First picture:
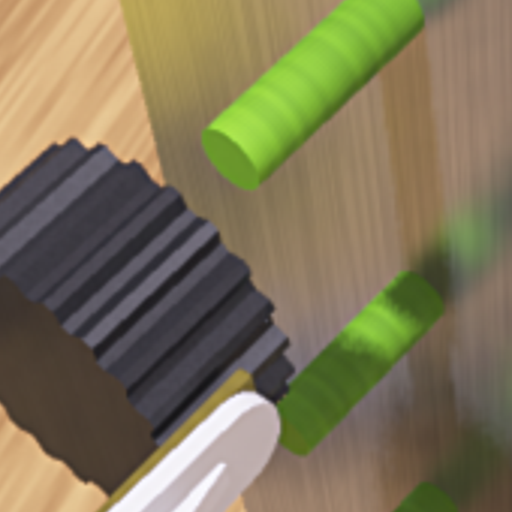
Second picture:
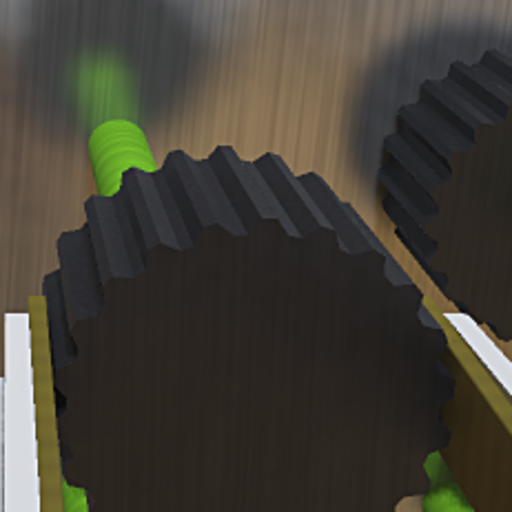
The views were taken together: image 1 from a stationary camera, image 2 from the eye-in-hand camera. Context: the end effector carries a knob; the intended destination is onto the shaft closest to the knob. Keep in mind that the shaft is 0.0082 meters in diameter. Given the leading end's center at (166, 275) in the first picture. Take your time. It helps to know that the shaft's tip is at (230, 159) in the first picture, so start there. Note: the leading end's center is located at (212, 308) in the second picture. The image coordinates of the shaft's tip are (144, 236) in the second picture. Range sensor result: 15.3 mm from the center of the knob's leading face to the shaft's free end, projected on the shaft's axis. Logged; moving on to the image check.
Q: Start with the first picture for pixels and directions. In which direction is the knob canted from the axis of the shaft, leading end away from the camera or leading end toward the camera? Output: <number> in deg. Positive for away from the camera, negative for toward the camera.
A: 1
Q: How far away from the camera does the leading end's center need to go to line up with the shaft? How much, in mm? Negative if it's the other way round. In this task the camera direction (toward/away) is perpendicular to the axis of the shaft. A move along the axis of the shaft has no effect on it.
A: 2.4
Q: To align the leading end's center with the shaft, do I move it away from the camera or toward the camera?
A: Away
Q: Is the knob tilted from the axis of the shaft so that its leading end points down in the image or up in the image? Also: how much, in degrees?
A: 0°
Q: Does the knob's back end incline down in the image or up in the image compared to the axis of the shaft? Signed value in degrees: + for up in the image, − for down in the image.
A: 0
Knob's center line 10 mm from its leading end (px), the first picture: (99, 338)
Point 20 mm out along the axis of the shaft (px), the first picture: (100, 281)
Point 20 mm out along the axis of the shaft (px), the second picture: (172, 328)
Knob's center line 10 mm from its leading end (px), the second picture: (233, 361)
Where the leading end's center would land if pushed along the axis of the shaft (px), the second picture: (186, 241)
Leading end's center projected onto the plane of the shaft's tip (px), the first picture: (264, 182)
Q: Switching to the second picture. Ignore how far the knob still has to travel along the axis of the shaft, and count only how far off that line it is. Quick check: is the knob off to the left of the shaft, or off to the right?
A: It's off to the right.
